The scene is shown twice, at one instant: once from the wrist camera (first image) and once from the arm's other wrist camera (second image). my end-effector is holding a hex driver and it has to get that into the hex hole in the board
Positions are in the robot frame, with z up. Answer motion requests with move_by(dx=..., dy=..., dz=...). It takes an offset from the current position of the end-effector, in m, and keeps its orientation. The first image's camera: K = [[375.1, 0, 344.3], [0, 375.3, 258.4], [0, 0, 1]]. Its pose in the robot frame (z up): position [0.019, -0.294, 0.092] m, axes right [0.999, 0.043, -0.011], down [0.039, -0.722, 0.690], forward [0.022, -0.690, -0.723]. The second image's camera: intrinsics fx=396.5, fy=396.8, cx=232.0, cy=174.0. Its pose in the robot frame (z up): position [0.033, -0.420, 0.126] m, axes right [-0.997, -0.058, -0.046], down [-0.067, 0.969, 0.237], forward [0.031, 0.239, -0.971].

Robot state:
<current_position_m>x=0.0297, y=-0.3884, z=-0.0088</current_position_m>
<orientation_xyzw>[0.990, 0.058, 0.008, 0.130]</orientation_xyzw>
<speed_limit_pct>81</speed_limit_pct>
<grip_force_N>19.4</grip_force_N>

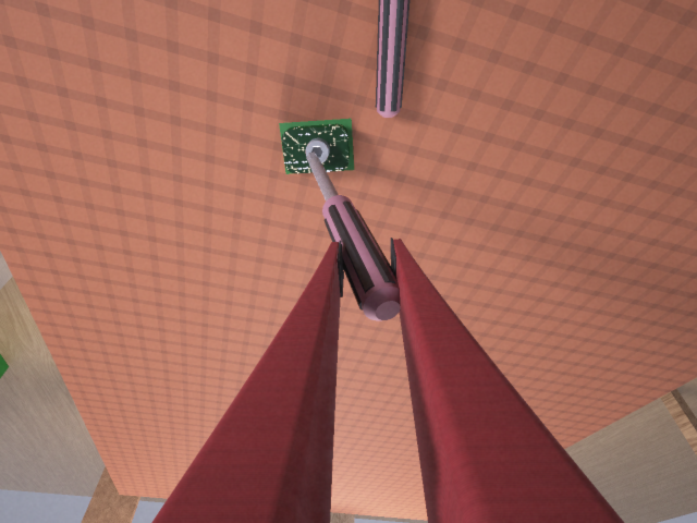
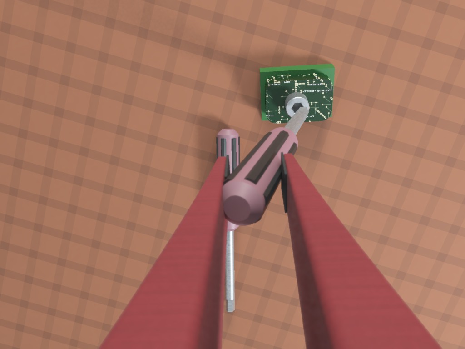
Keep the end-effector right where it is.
move_by(dx=0.0000, dy=0.0000, dz=0.0000)
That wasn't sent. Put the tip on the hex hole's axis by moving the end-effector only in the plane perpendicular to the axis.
move_by(dx=0.0022, dy=0.0012, dz=-0.0003)
